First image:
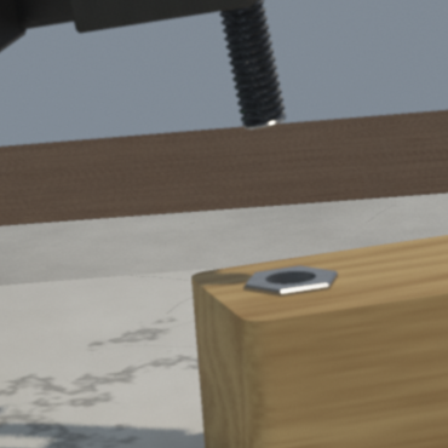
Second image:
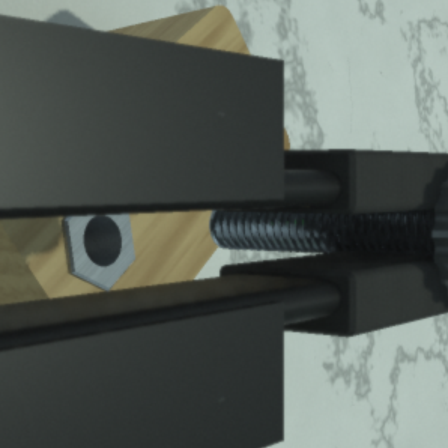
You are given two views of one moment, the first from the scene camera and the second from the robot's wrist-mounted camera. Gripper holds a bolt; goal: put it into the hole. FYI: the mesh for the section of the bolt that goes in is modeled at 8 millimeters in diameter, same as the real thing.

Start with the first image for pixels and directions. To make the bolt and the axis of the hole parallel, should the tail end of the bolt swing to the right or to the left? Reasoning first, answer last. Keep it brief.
Leading end at (264,122)
10 mm back along its center line: (253,66)
If it were straight, that would be at (260,64)
The difference has a component of 7.2 px to the left
At about 5.97 px/mm, that's 7.2 / 5.97 = 1.2 mm
Its tail end leans asin(1.2 / 10) = 7° that way, so its leading end points to the right
Answer: right
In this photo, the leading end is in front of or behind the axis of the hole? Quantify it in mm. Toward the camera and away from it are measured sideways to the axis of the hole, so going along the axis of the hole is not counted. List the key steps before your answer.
The first image: leading end at (264,122), hole at (290,277)
The second image: leading end at (225,223), hole at (103,240)
Let g be the gap along the axis, d the offset away from the first image's camera, and s the offset to the right in the first image
s ≈ -2.7 mm
In the first image it looks 26.9 mm out along the axis: 0.97 g + 0.25 d = 26.9
In the second image it looks -0.3 mm across the axis (down is positive): -0.97 d - 0.25 s = -0.3
Solving: g = 27.5 mm, d = 1.0 mm
Answer: 1.0 mm behind
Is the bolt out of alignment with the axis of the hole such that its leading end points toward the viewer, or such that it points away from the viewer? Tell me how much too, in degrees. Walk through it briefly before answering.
Leading end at (264,122)
10 mm back along its center line: (253,66)
If it were straight, that would be at (260,64)
The difference has a component of 0.7 px toward the viewer
At about 0.84 px/mm, that's 0.7 / 0.84 = 0.8 mm
Its tail end leans asin(0.8 / 10) = 5° that way, so its leading end points away from the viewer
Answer: 5 degrees away
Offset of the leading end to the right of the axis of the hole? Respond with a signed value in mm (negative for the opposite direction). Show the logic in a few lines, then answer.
Leading end at (264,122), hole at (290,277)
Gap along the axis ≈ 27.5 mm
Pushed straight in, it lands at (275,277)
Its miss has a component of 15.5 px to the left
Scale that way ≈ 5.8 px/mm
Offset = 15.5 / 5.8 = 2.7 mm
Answer: -2.7
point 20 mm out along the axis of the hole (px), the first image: (283,165)
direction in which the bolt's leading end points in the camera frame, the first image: [0.24, 0.91, 0.32]
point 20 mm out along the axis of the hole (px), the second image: (198,229)
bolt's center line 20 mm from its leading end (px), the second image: (330,227)
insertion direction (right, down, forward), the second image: [-0.91, 0.12, 0.40]
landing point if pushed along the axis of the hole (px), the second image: (90,240)
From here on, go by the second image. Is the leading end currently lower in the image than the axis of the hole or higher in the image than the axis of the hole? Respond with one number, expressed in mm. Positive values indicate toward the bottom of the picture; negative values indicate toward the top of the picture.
-0.3
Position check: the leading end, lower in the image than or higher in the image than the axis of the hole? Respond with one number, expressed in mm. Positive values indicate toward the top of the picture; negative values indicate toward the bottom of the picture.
0.3
